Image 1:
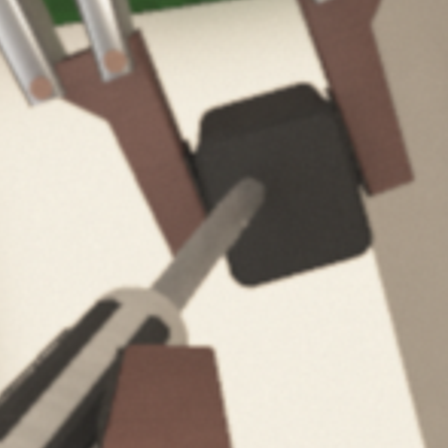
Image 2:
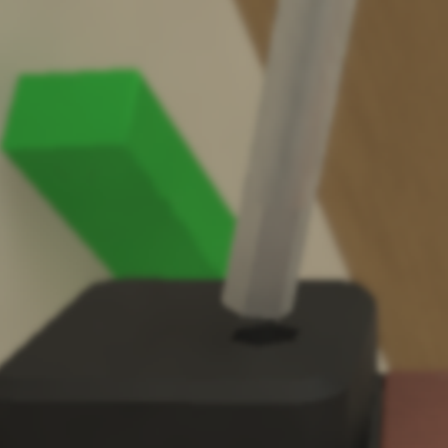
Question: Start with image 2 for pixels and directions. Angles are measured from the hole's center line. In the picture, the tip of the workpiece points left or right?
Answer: left

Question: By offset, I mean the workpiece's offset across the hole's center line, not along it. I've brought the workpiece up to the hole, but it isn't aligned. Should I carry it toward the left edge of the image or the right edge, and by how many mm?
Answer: The right edge, 0.7 mm

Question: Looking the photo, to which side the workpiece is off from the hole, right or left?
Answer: Left

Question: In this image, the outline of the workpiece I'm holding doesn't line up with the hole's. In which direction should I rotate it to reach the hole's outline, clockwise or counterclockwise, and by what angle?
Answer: Counterclockwise, 13°.

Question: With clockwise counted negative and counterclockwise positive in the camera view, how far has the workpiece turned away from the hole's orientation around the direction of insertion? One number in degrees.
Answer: -13°

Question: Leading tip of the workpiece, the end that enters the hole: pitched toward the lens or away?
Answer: Away

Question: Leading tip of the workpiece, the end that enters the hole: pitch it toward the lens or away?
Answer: Toward the lens
